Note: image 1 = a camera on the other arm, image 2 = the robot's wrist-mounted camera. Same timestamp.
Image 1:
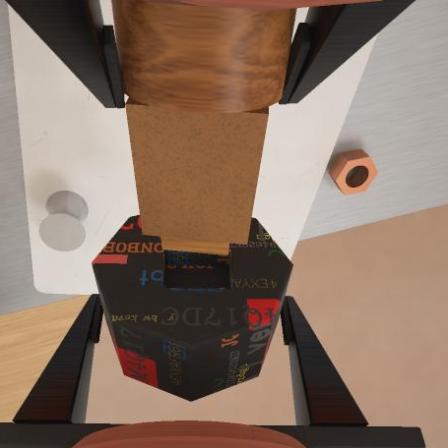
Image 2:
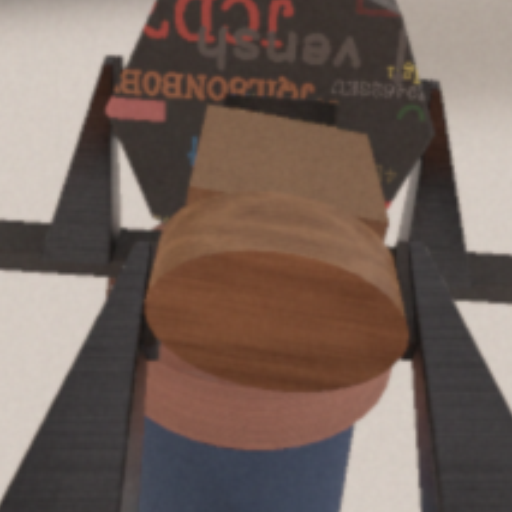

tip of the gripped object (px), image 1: (197, 237)
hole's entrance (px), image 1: (197, 268)
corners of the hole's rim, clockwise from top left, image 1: (164, 250), (230, 250), (233, 287), (161, 287)
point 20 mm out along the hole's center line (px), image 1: (198, 216)
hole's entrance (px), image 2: (278, 137)
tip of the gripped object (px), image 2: (278, 150)
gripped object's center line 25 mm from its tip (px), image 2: (278, 209)
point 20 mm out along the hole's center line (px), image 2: (277, 179)
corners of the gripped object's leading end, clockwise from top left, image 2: (236, 109), (333, 127), (318, 189), (224, 172)
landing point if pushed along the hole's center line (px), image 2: (278, 128)
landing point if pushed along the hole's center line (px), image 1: (197, 264)
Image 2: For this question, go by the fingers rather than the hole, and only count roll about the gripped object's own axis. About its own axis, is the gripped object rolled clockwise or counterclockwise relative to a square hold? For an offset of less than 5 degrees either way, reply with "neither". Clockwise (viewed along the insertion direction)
clockwise
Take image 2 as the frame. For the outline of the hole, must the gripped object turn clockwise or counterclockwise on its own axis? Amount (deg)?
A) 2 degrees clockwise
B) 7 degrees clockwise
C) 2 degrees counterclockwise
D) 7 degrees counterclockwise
D
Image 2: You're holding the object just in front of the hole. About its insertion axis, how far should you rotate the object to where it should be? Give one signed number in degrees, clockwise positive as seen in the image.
-7°
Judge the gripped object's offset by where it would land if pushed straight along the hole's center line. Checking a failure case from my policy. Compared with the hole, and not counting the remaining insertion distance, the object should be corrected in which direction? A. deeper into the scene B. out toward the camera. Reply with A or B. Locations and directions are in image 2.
A
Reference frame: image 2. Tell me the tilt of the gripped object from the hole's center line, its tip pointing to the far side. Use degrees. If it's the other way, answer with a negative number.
0
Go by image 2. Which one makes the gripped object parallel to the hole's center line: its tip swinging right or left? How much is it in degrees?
0 degrees
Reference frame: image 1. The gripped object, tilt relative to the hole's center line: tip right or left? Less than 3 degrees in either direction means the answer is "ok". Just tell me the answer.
ok
